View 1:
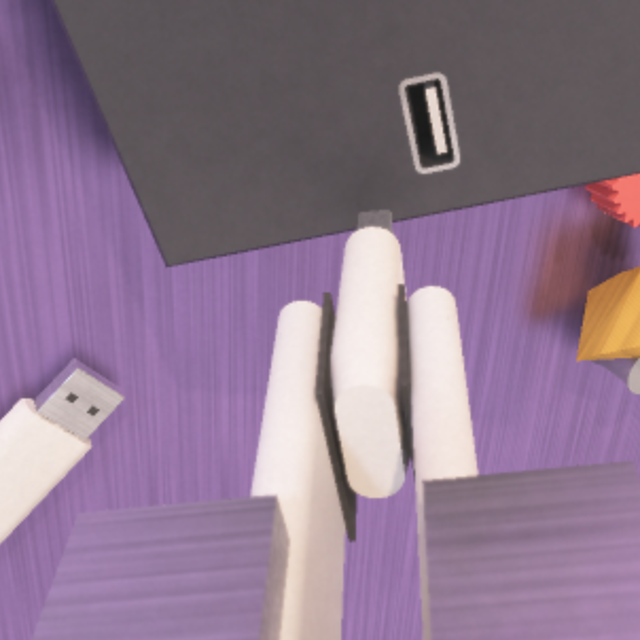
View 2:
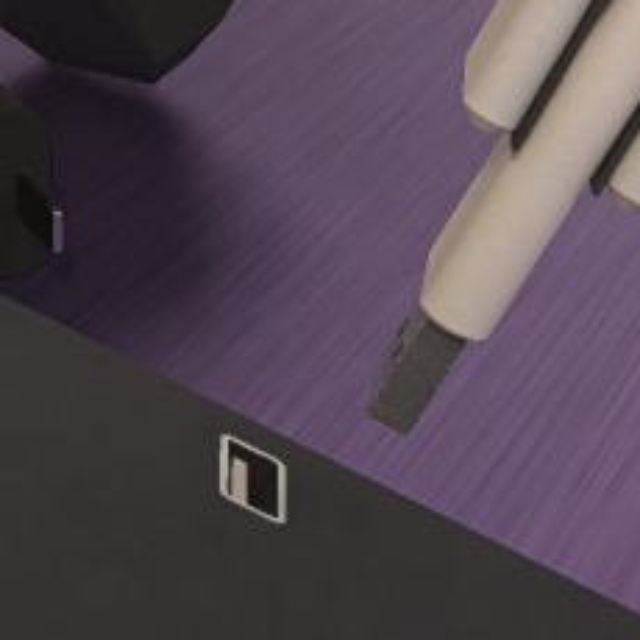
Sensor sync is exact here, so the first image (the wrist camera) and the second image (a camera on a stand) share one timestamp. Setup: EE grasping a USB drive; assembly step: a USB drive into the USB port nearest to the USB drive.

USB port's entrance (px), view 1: (430, 125)
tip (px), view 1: (379, 249)
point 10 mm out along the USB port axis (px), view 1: (434, 154)
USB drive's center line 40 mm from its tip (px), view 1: (372, 405)
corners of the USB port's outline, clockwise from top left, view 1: (403, 85), (440, 77), (455, 162), (421, 169)
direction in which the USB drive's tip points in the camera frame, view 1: [0.02, -0.53, 0.85]
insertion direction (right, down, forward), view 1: [-0.01, -0.62, 0.79]
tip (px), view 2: (392, 398)
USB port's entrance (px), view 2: (252, 478)
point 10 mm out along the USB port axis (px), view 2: (306, 386)
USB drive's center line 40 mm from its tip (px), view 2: (614, 47)
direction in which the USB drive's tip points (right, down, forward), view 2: [-0.48, 0.79, 0.39]
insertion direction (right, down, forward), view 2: [-0.48, 0.83, 0.30]
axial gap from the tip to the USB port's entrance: 8.1 mm
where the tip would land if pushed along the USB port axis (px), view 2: (349, 468)
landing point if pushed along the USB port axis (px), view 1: (379, 222)
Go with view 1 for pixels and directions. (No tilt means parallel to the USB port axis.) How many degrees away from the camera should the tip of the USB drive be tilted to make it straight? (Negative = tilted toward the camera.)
-6°
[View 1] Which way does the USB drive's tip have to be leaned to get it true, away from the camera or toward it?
Toward
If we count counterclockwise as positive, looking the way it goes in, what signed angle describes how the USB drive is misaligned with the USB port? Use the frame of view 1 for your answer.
-5°
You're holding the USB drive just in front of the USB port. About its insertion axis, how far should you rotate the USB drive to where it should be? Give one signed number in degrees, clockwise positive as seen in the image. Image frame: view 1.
-5°
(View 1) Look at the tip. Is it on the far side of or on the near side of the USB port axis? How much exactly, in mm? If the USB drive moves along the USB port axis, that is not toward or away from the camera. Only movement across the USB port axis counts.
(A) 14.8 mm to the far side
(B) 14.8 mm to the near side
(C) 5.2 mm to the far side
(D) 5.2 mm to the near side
A
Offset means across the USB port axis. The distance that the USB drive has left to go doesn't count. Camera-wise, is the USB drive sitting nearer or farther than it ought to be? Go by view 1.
farther
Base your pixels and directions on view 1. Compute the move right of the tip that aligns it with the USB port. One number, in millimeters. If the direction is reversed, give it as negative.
+8.2
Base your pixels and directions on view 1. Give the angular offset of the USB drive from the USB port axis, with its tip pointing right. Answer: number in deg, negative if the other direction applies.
+1
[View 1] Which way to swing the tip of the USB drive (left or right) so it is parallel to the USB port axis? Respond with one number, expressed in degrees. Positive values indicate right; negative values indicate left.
-1
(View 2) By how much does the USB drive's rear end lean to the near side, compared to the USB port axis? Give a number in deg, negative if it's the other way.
+6
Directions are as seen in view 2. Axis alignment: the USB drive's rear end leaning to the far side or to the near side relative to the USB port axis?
near side
